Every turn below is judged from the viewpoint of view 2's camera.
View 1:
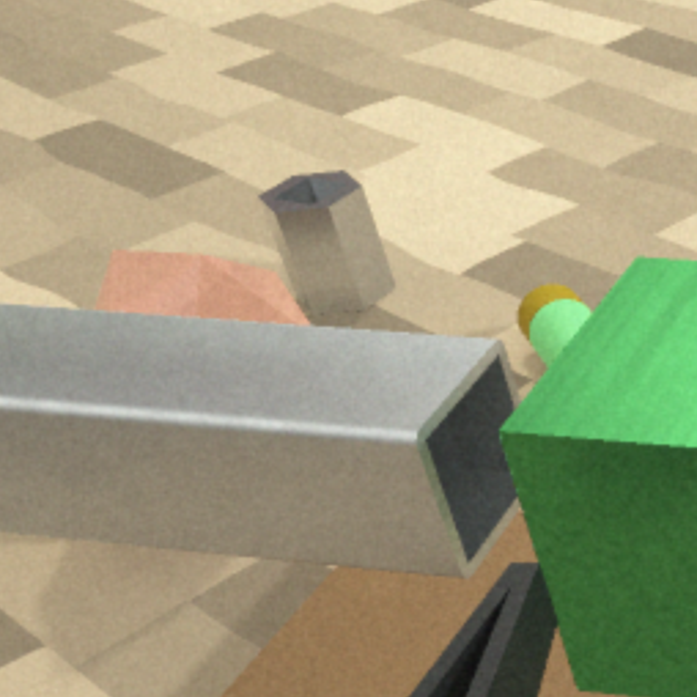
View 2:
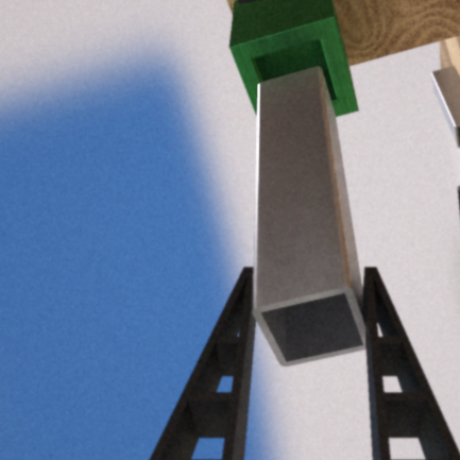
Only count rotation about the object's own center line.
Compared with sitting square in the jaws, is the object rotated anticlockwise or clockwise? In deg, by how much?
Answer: 15° anticlockwise
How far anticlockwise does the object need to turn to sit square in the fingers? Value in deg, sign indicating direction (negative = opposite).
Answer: -15
